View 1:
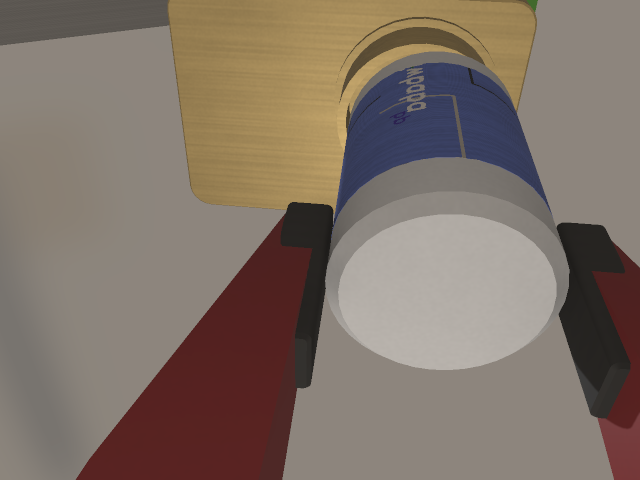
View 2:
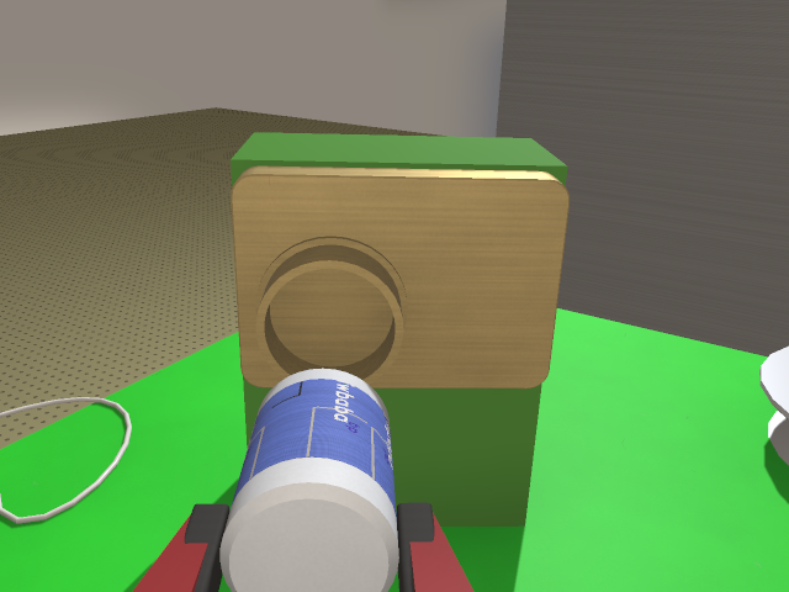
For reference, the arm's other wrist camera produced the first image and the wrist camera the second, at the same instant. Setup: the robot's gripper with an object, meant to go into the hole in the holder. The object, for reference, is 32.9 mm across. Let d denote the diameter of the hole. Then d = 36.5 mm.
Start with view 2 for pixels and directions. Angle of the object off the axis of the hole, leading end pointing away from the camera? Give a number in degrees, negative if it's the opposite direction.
2
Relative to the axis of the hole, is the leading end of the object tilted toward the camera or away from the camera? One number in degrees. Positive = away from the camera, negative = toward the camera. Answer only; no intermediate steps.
2
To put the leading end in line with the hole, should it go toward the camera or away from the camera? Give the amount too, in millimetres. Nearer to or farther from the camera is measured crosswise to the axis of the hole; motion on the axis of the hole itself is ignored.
toward, 12.6 mm
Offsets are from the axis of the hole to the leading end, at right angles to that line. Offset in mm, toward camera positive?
-12.6 mm
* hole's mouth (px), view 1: (416, 124)
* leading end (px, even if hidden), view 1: (429, 127)
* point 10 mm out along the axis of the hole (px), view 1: (417, 141)
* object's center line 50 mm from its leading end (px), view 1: (443, 296)
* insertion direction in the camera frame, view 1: [0.11, -0.58, 0.80]
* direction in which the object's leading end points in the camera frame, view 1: [0.11, -0.62, 0.78]
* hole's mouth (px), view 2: (330, 330)
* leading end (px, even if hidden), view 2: (323, 425)
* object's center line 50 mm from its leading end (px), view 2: (309, 563)
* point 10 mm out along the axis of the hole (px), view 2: (328, 345)
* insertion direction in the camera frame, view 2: [-0.04, -0.37, 0.93]
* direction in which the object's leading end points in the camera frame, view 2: [-0.04, -0.33, 0.94]
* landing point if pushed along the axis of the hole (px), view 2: (328, 370)
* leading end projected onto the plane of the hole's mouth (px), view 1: (424, 76)
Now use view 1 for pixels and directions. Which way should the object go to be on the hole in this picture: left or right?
left
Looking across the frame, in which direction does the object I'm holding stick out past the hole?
To the right.
